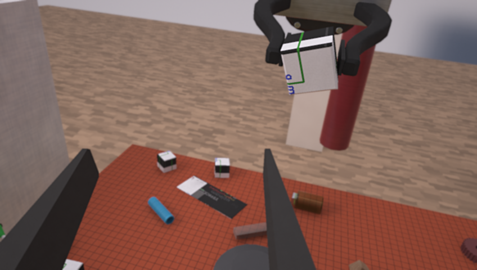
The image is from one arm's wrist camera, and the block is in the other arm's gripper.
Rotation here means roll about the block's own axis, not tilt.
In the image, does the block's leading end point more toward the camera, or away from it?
toward
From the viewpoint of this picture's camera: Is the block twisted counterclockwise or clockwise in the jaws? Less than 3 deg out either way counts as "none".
counterclockwise
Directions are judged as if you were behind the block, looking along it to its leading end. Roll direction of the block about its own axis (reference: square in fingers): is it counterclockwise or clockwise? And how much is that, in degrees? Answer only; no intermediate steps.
18 deg clockwise
